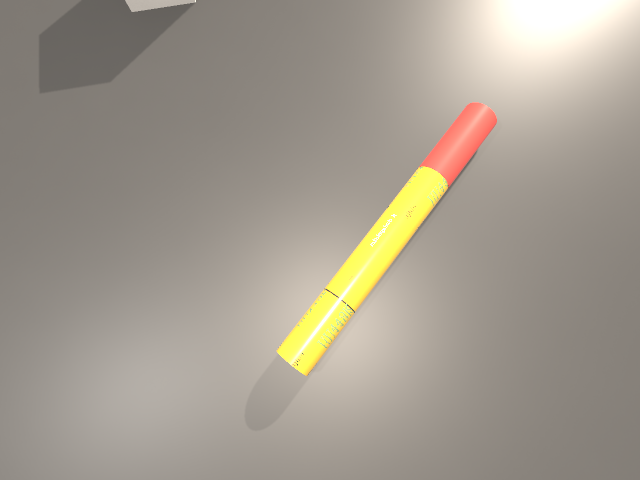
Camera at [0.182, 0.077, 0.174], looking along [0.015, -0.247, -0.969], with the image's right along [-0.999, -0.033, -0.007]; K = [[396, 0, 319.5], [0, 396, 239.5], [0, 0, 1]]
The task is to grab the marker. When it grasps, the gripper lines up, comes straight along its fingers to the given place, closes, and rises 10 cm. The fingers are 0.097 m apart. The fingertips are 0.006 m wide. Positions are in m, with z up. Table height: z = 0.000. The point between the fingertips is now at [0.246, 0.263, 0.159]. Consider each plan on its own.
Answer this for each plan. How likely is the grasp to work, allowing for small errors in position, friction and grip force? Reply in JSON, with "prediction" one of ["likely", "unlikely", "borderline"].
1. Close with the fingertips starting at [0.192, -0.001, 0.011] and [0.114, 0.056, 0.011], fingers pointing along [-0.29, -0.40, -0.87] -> {"prediction": "borderline"}
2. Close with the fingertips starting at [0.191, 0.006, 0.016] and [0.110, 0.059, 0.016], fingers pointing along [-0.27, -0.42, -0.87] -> {"prediction": "unlikely"}
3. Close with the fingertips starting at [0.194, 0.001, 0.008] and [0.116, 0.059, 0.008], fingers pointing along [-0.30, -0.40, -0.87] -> {"prediction": "likely"}
